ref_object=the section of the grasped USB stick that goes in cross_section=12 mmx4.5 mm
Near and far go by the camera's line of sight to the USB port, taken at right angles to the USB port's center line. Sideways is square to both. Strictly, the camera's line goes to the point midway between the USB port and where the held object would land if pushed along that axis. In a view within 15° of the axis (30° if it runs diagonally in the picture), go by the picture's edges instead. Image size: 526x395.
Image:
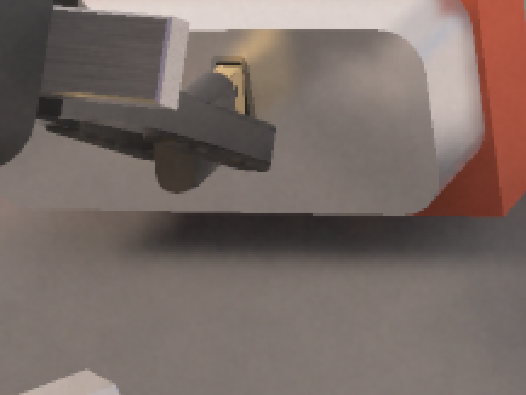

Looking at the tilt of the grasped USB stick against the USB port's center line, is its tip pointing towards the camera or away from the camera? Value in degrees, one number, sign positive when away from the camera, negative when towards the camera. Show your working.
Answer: If it were straight, the grasped USB stick would be seen about 31° from end-on
It's seen about 19° from end-on
Its back end leans 31 - 19 = 12° towards the camera, so its tip points away from the camera
Answer: 12
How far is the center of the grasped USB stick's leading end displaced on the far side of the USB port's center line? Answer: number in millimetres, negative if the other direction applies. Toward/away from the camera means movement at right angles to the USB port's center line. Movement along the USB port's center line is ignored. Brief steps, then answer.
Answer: Tip at x=232, y=99, USB port at x=233, y=94
Gap along the axis ≈ 2.4 mm
Pushed straight in, it lands at x=237, y=94
Its miss has a component of 3.1 px towards the camera
Scale that way ≈ 4.88 px/mm
Offset = 3.1 / 4.88 = 0.6 mm
Answer: -0.6
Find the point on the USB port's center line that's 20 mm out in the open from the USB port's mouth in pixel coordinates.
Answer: x=188, y=135
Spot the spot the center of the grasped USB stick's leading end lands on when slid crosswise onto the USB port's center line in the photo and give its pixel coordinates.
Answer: x=228, y=99
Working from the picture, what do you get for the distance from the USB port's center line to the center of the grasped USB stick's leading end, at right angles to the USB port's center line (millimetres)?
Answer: 0.7 mm
